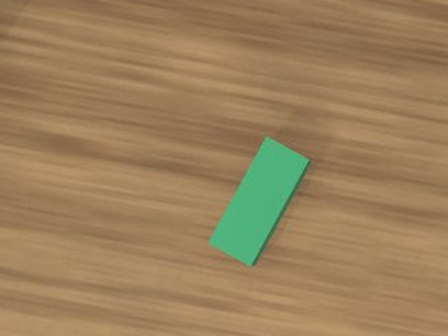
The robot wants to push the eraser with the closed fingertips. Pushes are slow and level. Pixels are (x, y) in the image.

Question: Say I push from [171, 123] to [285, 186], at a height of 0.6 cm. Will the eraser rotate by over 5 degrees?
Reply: Yes.
